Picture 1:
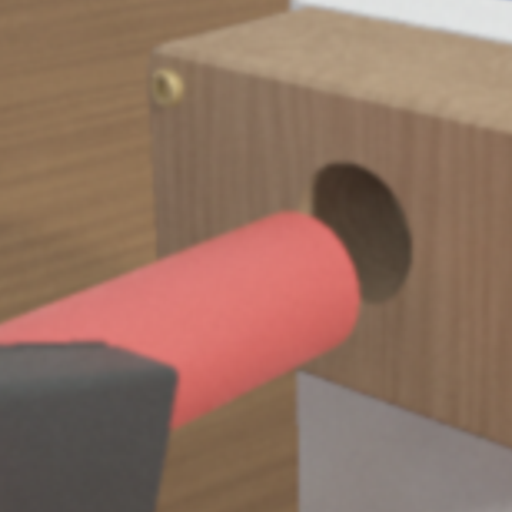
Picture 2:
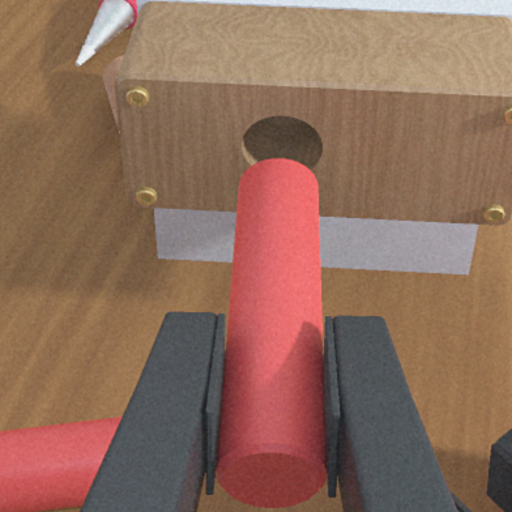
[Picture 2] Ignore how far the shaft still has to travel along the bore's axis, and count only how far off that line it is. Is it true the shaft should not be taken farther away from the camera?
Yes
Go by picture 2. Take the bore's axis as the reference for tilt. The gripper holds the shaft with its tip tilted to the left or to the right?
The tip is tilted to the left.
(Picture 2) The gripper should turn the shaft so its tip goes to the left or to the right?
So the tip goes to the right.
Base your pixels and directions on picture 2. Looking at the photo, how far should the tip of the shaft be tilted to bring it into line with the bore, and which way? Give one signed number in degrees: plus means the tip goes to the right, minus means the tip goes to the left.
2°
